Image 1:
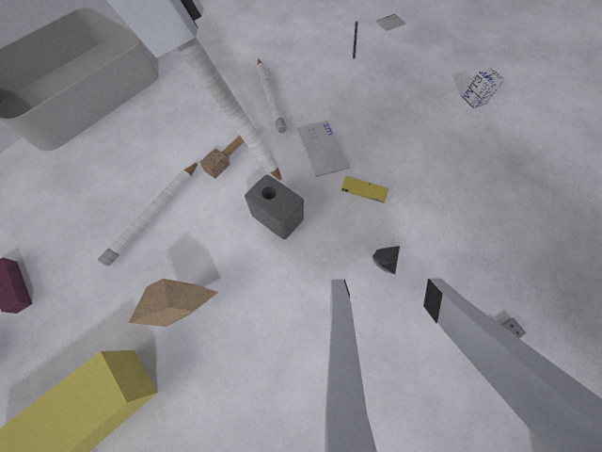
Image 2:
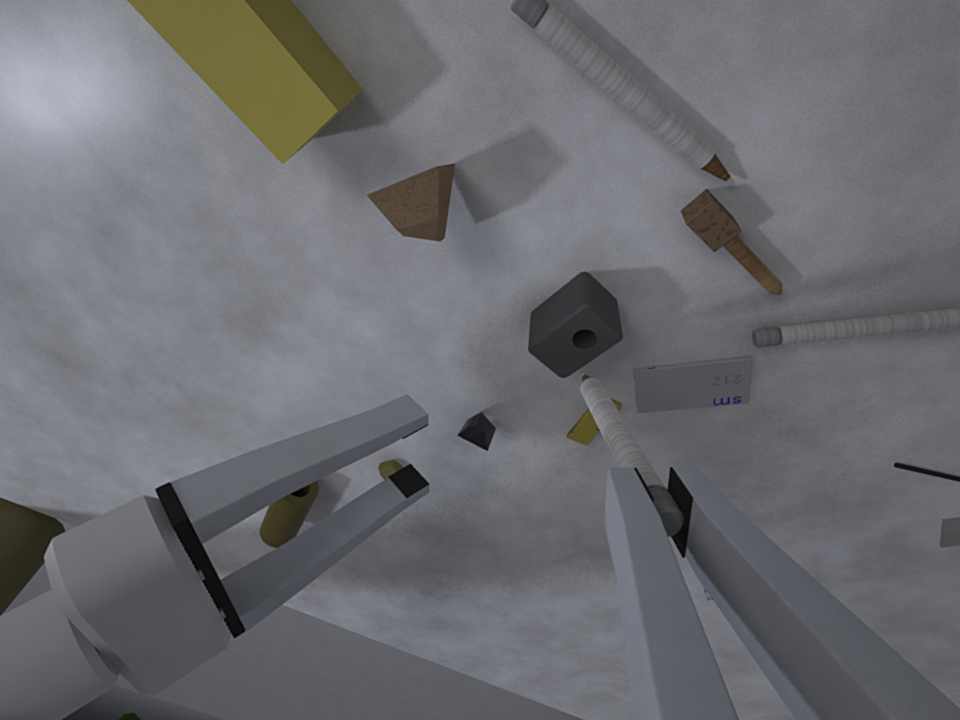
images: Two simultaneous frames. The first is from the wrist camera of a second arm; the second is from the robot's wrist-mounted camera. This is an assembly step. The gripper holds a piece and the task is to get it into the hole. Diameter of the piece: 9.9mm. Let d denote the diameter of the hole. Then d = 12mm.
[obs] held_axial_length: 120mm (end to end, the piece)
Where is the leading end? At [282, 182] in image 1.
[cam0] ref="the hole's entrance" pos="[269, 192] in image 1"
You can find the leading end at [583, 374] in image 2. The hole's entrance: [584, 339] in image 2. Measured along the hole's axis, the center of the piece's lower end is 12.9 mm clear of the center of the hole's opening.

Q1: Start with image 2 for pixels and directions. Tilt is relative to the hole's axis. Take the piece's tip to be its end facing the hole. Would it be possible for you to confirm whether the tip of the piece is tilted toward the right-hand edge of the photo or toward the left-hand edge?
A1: It is tilted toward the left-hand edge.
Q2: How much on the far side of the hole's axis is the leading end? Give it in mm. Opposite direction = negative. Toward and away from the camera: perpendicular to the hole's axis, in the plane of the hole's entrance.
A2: 11
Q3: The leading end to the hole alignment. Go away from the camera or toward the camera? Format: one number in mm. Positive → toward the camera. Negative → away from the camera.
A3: 11
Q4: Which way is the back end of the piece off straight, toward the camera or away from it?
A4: Toward the camera, by 19°.
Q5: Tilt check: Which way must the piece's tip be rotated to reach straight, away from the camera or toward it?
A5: The tip must be rotated 19° toward the camera.
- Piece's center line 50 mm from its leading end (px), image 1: [247, 131]
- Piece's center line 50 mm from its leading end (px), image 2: [607, 417]
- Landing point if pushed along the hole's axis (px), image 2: [582, 357]
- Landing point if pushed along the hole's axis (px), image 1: [283, 191]
